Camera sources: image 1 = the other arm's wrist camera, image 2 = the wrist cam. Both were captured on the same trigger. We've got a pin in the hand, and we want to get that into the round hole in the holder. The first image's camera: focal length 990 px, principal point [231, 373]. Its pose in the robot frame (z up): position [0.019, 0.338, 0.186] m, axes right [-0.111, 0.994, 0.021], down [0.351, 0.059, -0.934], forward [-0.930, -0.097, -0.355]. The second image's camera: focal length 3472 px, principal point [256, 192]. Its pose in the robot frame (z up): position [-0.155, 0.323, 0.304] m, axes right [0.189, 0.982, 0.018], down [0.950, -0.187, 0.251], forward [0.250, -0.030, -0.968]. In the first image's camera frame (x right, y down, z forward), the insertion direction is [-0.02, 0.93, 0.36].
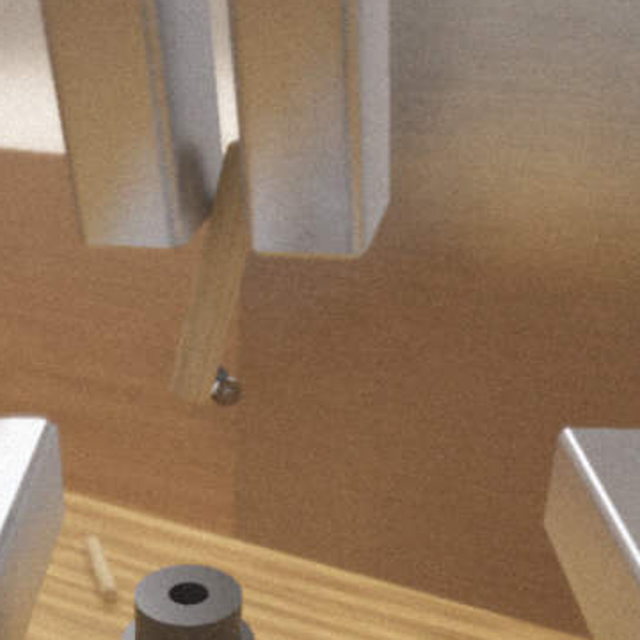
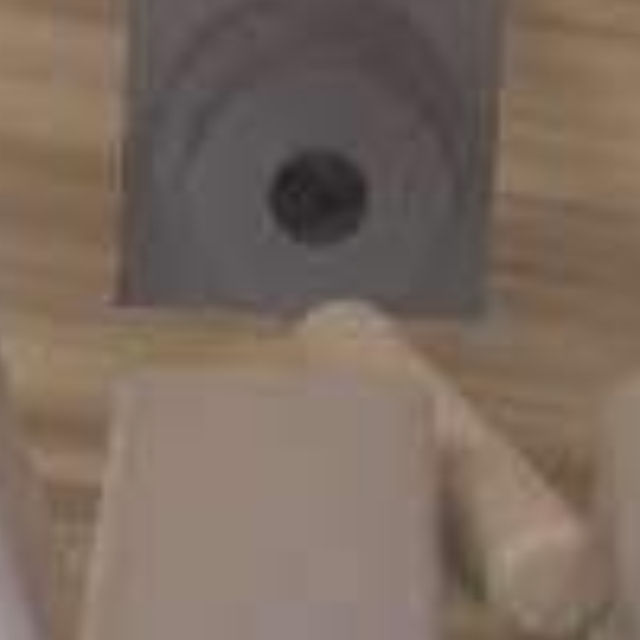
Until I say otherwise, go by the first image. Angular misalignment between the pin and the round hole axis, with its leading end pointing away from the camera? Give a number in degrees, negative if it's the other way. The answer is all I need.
+4
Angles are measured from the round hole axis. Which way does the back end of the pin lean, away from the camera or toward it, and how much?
Toward the camera, 4 degrees.
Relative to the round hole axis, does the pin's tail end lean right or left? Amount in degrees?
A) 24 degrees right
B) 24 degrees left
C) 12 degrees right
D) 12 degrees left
C
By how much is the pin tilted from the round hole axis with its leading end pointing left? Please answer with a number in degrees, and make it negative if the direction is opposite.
+12
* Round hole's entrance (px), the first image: [188, 593]
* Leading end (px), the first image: [189, 396]
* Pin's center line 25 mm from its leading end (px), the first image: [232, 220]
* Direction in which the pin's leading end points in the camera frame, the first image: [-0.23, 0.88, 0.41]
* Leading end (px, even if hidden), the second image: [338, 349]
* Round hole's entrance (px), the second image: [319, 197]
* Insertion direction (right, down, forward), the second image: [-0.02, -0.25, 0.97]
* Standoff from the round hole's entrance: 30.7 mm
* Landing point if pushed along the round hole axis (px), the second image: [317, 196]
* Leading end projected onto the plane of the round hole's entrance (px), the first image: [187, 593]
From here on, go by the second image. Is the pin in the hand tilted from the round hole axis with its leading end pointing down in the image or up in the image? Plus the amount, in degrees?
0 degrees
